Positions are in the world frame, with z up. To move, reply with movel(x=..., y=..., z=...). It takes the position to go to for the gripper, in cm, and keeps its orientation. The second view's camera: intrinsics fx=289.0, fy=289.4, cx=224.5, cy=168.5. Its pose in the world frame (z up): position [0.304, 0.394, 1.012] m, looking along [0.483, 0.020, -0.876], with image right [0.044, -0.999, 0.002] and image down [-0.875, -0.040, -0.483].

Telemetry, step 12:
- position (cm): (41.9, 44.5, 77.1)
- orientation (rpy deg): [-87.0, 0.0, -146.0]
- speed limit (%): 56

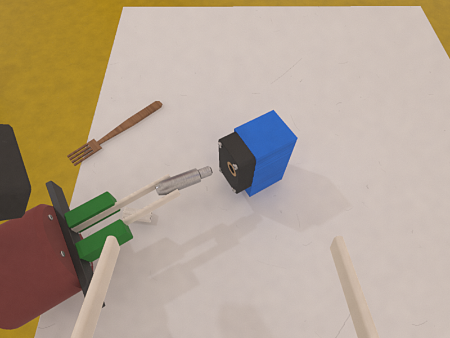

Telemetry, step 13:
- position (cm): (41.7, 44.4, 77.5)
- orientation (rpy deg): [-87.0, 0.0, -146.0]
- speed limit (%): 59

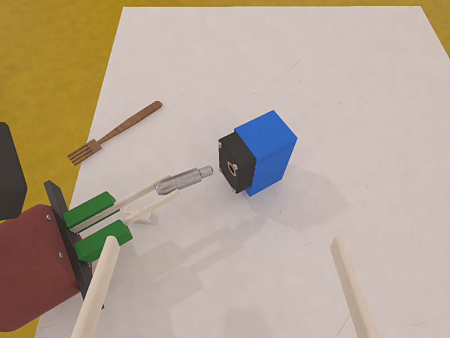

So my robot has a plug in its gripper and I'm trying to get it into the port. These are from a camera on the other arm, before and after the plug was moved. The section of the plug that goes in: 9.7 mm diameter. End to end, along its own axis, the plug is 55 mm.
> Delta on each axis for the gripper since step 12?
(-0.2, -0.1, 0.4)
